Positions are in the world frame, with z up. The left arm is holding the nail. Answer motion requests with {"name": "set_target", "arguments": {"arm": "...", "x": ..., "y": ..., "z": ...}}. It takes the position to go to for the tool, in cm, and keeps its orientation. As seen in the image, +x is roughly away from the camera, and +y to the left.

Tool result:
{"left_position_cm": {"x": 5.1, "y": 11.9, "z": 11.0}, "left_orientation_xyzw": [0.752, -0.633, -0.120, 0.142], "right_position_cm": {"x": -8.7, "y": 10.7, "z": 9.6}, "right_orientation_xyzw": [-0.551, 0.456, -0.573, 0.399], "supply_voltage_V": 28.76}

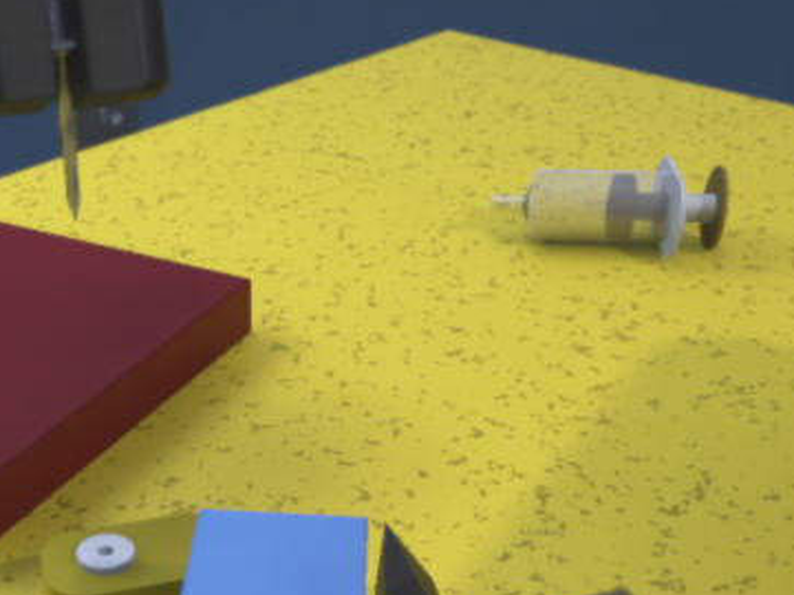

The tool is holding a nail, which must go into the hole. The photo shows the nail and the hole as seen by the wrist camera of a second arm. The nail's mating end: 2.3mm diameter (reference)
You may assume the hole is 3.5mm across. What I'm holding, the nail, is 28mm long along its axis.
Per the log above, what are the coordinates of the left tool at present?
{"x": 5.1, "y": 11.9, "z": 11.0}
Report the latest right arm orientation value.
[-0.551, 0.456, -0.573, 0.399]
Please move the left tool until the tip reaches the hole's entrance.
{"name": "set_target", "arguments": {"arm": "left", "x": 5.1, "y": 11.9, "z": 4.0}}
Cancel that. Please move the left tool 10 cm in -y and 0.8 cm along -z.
{"name": "set_target", "arguments": {"arm": "left", "x": 5.1, "y": 1.9, "z": 10.2}}
